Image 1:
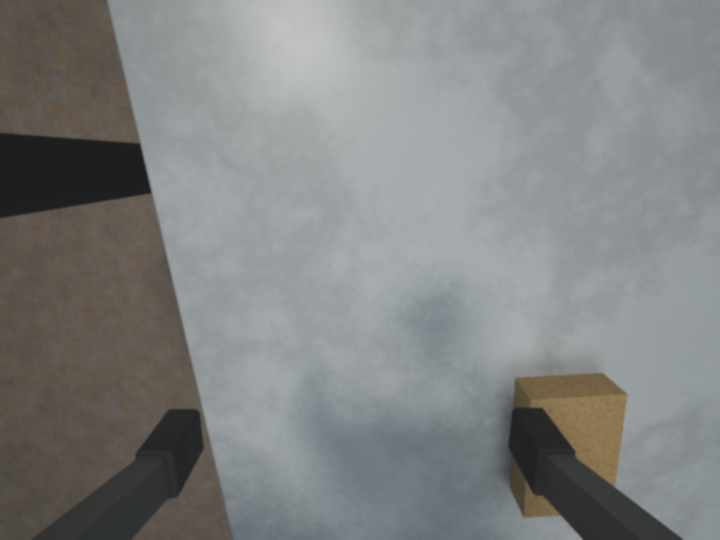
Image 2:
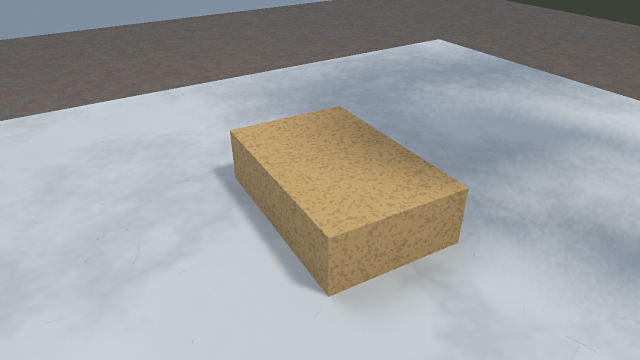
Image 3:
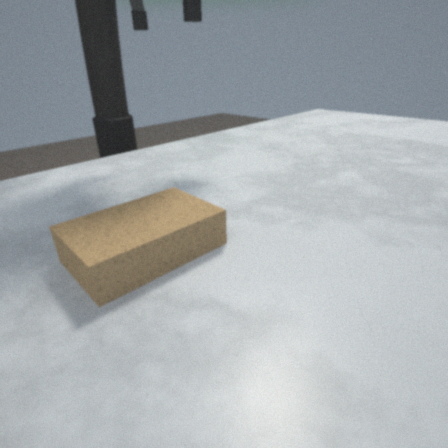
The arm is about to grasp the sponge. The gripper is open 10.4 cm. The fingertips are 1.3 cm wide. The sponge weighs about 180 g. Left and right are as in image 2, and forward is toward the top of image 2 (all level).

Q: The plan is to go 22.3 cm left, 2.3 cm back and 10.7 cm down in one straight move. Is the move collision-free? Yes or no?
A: Yes
